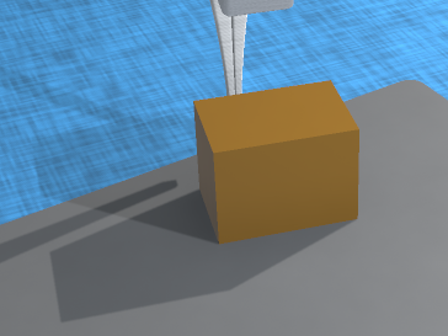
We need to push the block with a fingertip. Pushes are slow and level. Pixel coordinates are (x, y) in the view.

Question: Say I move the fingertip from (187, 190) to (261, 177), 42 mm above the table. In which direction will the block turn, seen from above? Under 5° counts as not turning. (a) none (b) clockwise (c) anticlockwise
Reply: c
